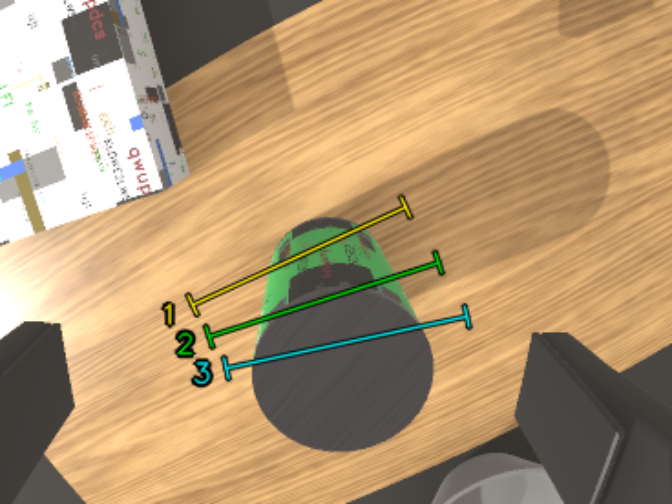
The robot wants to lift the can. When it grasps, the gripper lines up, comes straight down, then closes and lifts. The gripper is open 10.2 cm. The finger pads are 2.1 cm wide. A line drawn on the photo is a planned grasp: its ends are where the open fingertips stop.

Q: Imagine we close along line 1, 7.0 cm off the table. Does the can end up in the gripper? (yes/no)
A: no
